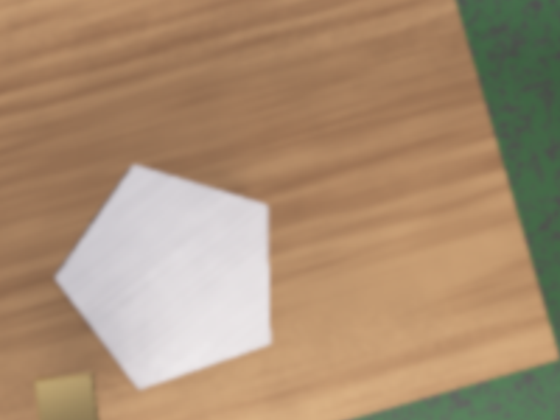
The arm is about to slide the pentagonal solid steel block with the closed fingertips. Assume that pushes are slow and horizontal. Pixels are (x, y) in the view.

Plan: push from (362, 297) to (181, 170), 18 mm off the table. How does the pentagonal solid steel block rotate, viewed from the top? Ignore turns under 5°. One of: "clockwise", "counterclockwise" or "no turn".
counterclockwise
